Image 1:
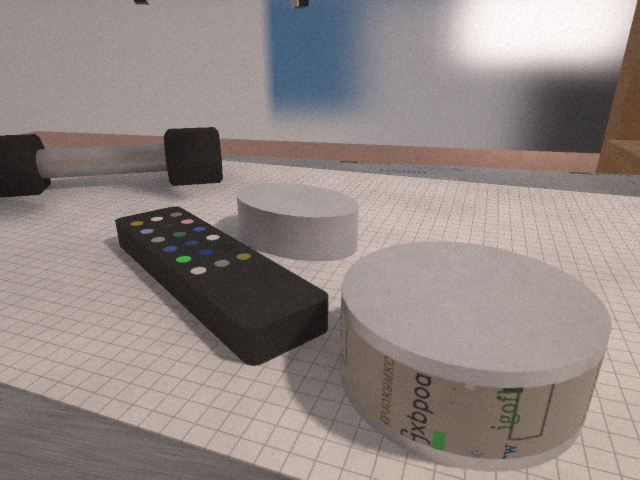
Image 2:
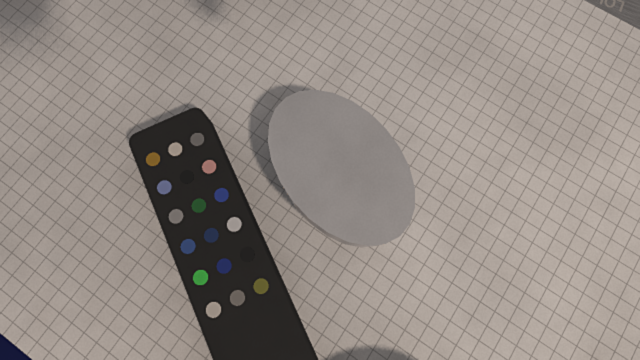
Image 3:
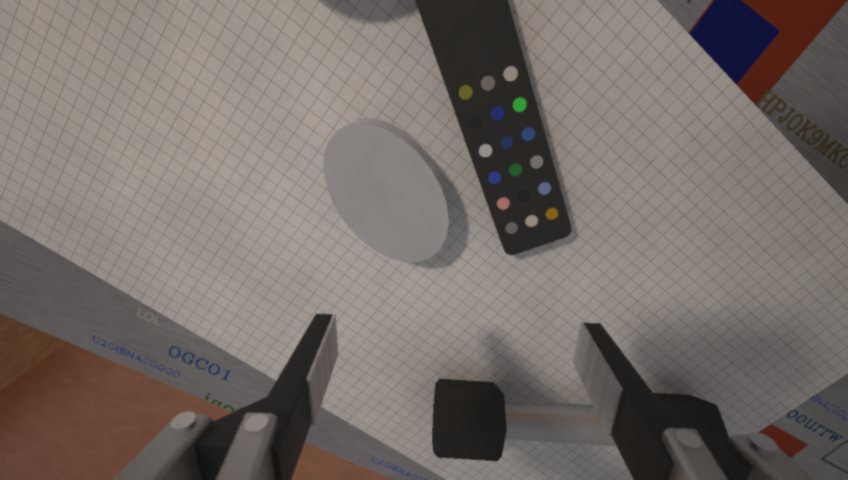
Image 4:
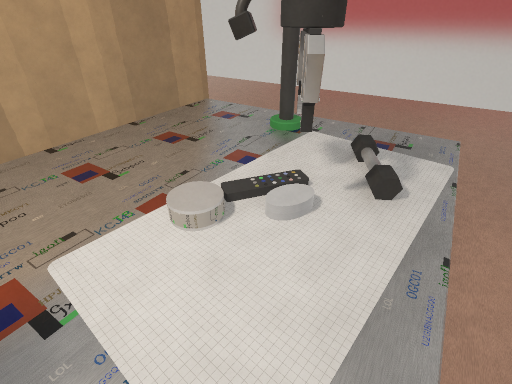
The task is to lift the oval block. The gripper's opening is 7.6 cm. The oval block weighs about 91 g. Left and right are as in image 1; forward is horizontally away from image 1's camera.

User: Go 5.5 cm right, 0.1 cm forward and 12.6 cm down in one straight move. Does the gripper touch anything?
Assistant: Yes.
